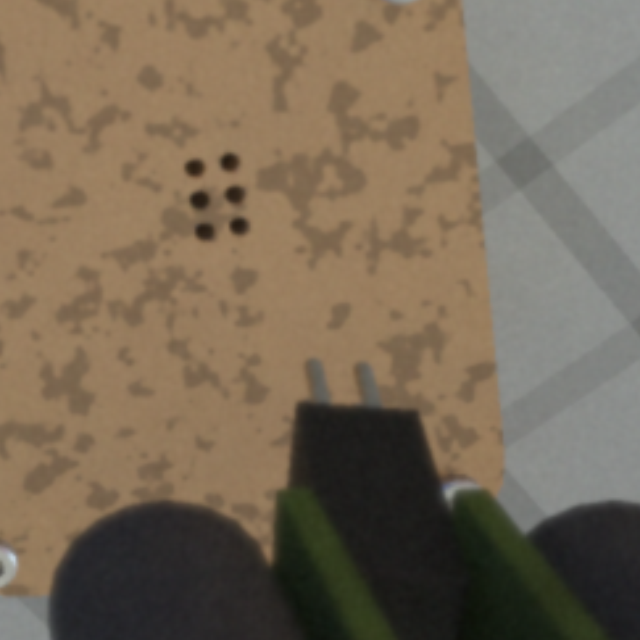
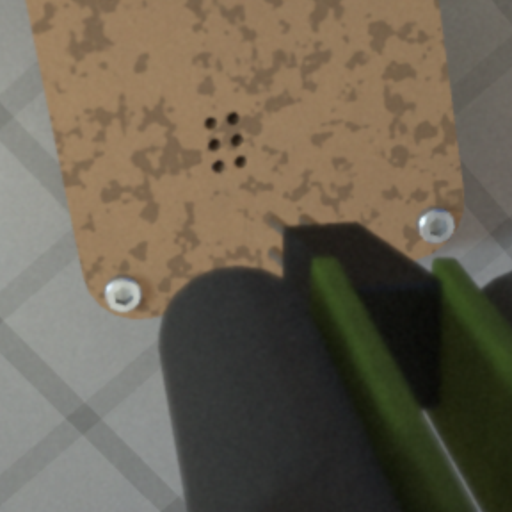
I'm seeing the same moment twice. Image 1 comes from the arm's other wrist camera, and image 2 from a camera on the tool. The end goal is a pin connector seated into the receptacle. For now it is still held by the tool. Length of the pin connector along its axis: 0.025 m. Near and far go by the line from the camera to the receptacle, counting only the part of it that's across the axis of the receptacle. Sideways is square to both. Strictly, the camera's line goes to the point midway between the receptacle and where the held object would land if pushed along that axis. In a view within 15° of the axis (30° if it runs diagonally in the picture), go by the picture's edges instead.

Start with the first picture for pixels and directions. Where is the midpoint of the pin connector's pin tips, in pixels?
(333, 408)
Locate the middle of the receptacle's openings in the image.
(216, 198)
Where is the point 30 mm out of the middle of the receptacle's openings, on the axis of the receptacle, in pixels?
(271, 332)
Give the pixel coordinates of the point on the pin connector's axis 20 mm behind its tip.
(373, 592)
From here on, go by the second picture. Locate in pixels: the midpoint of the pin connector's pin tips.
(289, 251)
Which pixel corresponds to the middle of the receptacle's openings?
(226, 143)
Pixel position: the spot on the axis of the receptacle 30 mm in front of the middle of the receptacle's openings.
(284, 222)
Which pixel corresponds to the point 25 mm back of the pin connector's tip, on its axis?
(400, 349)
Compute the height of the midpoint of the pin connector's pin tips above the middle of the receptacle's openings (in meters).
0.040 m
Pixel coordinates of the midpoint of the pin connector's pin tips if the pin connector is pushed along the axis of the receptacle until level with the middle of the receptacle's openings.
(209, 137)
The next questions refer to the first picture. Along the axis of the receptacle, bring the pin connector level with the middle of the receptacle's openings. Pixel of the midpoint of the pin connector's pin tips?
(243, 208)
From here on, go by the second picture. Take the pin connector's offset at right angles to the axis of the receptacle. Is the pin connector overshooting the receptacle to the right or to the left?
left
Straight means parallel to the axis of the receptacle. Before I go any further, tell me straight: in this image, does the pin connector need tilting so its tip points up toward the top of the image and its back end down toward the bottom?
Yes
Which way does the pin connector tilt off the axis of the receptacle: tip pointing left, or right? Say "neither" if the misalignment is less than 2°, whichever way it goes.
Left
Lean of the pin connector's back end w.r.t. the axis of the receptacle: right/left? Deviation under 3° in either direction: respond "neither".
Right
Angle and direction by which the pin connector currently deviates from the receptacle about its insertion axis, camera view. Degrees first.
11° clockwise
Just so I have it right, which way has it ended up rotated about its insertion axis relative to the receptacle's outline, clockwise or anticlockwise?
Clockwise
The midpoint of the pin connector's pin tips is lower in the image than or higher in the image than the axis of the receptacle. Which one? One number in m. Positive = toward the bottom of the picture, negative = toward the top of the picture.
-0.001
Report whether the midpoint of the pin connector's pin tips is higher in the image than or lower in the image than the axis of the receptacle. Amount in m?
Higher, 0.001 m
